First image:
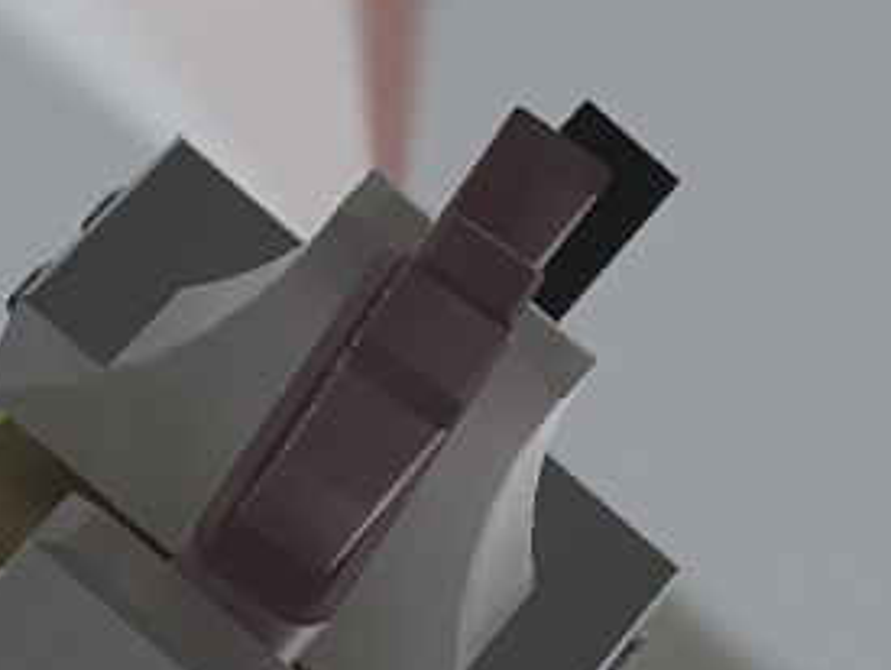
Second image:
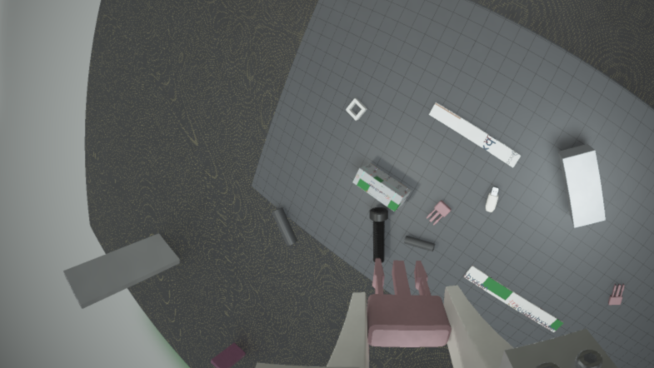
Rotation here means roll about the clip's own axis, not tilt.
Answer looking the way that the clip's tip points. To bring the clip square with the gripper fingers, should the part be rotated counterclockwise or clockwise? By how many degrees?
7.4° counterclockwise
